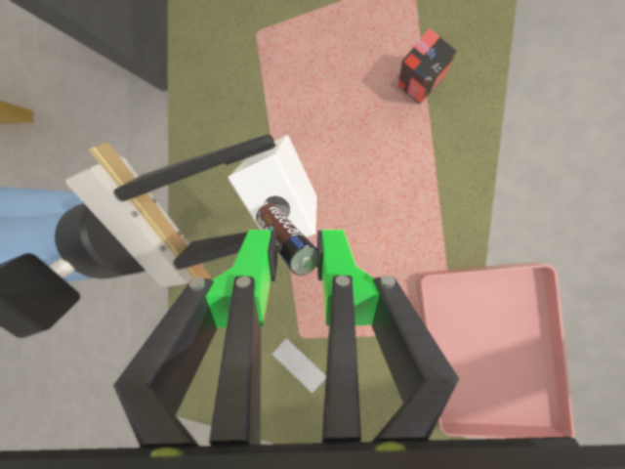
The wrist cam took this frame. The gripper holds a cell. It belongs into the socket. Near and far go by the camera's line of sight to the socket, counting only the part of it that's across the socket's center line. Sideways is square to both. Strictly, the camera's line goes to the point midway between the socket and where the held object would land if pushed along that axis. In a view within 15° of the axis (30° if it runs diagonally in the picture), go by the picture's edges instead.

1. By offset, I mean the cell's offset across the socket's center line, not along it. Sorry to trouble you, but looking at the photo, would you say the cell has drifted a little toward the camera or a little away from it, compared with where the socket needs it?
away

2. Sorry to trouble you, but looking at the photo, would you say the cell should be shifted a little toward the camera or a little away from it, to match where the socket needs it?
toward

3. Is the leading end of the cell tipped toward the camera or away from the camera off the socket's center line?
Away

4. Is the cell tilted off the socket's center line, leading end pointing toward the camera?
No

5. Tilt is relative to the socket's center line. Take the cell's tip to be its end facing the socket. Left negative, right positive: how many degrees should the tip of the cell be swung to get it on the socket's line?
25°

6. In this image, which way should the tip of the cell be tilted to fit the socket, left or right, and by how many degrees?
Right, 25 degrees
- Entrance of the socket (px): (276, 209)
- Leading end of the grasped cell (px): (268, 215)
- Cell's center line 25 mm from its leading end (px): (283, 235)
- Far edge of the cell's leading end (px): (265, 227)
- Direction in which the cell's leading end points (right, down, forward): [-0.44, -0.44, 0.78]
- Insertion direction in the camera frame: [0.03, -0.52, 0.85]
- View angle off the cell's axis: 29 degrees
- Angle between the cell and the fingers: 26 degrees
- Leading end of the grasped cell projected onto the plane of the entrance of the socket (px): (269, 213)
